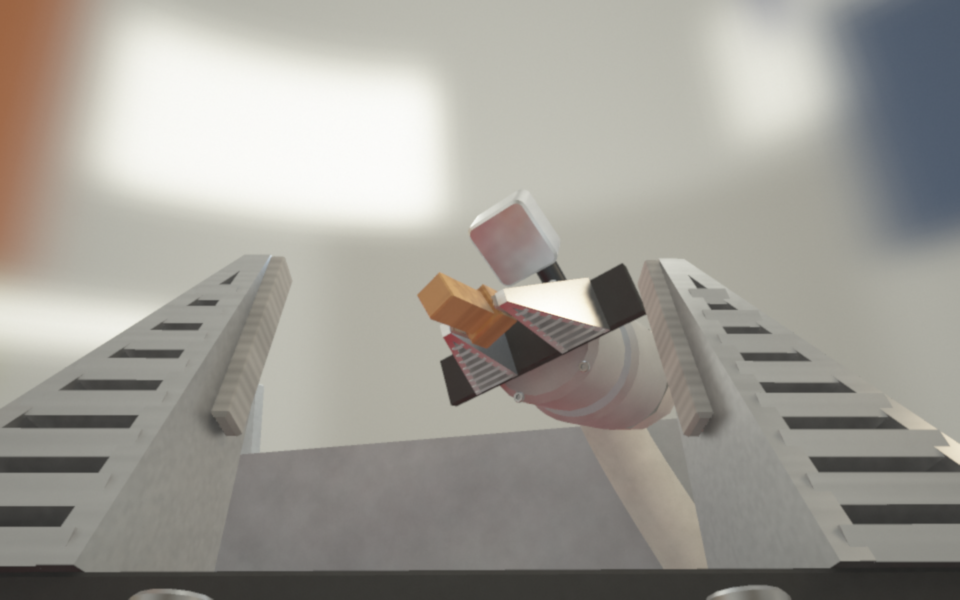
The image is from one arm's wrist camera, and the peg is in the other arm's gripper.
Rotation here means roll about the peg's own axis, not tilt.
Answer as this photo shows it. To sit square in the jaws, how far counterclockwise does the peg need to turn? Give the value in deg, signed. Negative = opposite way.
-15
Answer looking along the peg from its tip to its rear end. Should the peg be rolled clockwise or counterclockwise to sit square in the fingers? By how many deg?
Clockwise, 15°
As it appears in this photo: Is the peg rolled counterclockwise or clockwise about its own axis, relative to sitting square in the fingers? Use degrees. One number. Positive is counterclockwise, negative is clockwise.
15
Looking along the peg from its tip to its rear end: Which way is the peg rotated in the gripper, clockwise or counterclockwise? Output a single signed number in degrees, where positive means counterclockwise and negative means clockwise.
15
